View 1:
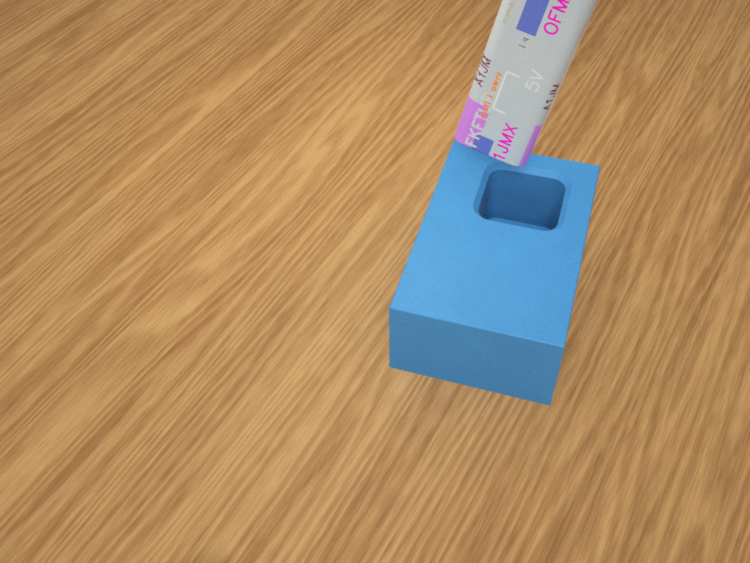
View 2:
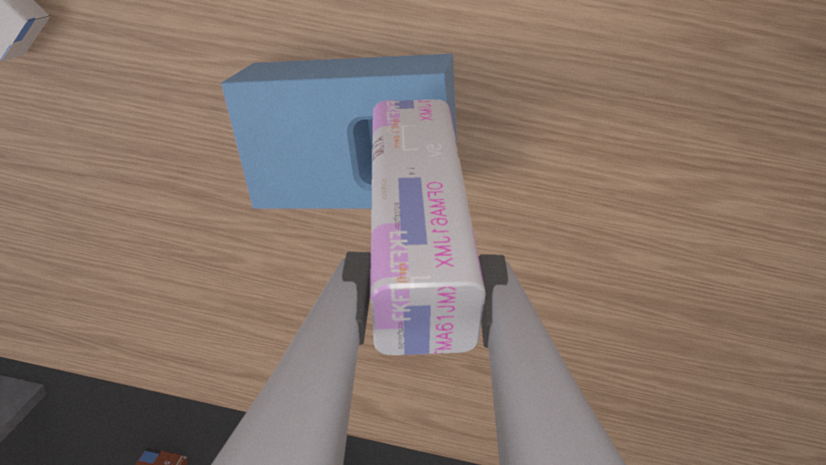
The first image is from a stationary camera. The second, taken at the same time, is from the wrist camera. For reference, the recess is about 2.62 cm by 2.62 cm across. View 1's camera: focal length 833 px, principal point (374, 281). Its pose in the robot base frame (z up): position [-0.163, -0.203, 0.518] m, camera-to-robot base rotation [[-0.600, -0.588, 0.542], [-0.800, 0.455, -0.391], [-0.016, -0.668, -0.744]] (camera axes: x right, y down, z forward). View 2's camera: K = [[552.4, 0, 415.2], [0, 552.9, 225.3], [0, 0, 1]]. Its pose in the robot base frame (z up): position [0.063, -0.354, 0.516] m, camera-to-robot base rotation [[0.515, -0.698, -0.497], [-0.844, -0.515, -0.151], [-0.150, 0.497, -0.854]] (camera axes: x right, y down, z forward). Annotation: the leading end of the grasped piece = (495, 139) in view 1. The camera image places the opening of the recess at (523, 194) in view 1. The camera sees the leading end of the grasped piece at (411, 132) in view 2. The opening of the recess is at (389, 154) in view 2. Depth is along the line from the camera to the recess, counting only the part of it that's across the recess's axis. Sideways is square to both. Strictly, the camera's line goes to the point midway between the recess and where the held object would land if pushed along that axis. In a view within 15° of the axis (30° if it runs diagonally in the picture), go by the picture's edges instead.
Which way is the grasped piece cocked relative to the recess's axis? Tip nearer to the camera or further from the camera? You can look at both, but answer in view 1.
nearer
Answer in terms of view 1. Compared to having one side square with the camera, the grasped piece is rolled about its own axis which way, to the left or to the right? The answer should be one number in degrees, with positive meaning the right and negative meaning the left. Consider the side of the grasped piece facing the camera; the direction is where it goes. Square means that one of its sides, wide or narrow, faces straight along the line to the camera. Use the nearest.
-4
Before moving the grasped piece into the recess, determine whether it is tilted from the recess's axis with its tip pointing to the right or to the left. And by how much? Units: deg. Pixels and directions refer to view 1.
13 deg left
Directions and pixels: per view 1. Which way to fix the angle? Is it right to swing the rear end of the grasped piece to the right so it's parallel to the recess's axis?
no
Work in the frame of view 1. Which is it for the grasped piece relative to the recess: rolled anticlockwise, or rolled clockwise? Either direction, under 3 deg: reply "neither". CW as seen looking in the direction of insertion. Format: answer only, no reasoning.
clockwise
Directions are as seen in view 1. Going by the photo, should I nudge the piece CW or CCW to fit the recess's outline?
Nudge it 5° CCW.
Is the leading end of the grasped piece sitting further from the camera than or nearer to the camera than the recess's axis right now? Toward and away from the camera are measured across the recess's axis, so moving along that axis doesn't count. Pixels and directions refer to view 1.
further
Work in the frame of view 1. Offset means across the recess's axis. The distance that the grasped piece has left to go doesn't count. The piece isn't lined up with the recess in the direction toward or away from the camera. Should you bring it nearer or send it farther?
Nearer
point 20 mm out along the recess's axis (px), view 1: (530, 147)
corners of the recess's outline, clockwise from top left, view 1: (492, 163), (568, 177), (556, 229), (475, 213)
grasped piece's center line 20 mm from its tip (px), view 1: (516, 86)
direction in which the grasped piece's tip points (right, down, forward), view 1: [-0.24, 0.73, 0.64]
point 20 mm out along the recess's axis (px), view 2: (377, 177)
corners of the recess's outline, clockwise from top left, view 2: (349, 121), (421, 119), (426, 186), (359, 186)
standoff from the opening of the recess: 12 mm
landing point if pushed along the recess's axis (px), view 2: (416, 121)
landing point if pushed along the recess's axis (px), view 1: (492, 166)
